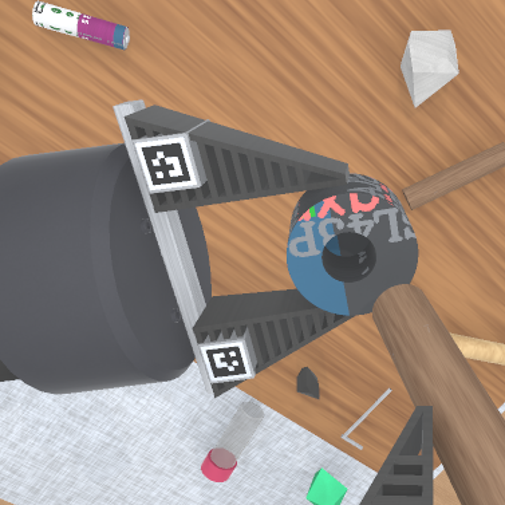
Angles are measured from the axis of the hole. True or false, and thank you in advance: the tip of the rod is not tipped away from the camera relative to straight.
True

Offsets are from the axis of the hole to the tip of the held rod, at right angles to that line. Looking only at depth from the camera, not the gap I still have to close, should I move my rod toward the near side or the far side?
Toward the near side.

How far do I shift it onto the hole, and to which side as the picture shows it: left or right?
12.3 mm to the left

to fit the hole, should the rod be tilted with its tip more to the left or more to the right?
right

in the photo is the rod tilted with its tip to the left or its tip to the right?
left
